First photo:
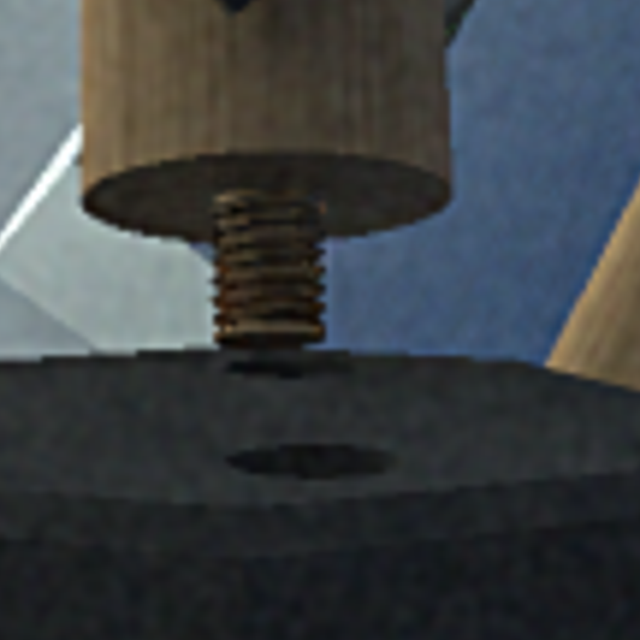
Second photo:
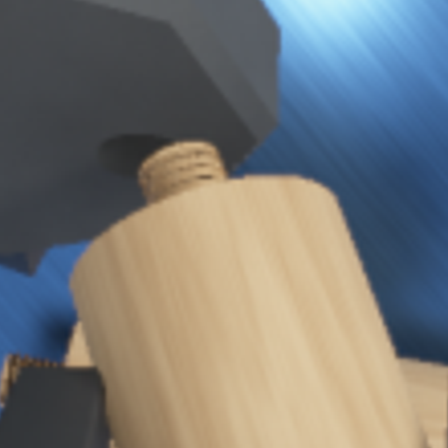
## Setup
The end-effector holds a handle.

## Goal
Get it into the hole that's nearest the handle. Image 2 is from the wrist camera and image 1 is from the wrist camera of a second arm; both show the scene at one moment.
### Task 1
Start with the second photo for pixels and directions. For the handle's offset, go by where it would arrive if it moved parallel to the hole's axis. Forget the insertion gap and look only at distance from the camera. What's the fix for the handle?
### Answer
Move it away from the camera.

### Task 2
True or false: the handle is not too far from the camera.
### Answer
True

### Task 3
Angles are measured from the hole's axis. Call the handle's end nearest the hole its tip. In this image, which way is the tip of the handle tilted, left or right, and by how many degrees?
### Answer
Left, 18 degrees

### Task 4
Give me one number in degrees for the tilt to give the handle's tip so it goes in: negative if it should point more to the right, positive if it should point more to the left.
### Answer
-18°

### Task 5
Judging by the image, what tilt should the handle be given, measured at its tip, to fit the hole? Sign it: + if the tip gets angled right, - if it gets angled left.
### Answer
18°

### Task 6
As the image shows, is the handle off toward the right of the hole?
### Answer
Yes

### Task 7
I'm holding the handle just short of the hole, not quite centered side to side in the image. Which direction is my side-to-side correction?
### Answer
Leftward.

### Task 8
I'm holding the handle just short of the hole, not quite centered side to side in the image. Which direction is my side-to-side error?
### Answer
Rightward.
